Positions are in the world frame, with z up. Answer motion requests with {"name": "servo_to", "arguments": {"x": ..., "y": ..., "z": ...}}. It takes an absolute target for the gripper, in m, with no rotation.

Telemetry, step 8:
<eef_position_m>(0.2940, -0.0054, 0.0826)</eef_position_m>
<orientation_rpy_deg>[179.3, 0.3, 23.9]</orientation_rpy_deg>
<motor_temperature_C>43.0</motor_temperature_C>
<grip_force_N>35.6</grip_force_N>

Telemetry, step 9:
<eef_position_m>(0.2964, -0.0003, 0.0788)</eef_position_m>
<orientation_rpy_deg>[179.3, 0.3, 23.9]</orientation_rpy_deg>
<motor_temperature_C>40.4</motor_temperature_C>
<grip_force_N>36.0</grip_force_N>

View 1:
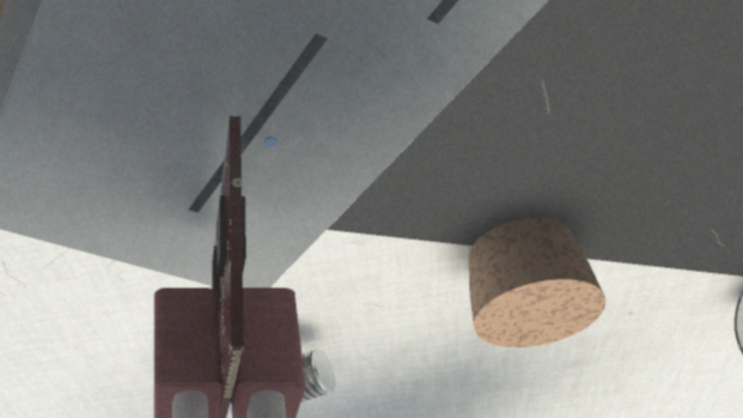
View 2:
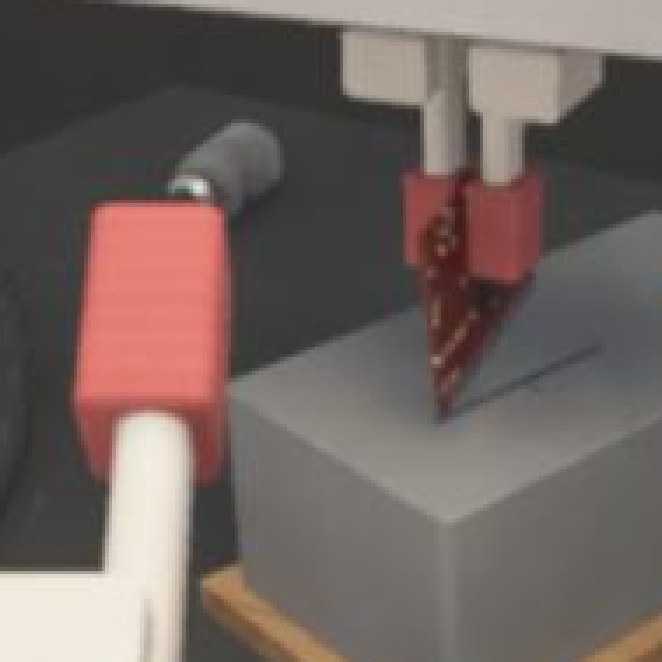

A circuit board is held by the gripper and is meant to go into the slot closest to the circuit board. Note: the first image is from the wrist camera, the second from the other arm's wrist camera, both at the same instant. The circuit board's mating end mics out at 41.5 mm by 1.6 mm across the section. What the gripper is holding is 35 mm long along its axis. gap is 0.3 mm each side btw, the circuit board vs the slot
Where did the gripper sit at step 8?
(0.2940, -0.0054, 0.0826)
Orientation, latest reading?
[179.3, 0.3, 23.9]
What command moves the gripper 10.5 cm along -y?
{"name": "servo_to", "arguments": {"x": 0.2964, "y": -0.1053, "z": 0.0788}}
